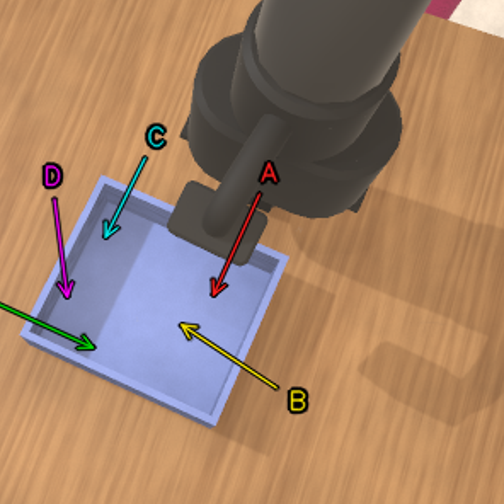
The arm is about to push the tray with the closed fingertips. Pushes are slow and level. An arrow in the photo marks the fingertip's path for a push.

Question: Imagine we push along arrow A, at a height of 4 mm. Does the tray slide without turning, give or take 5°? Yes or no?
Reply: No
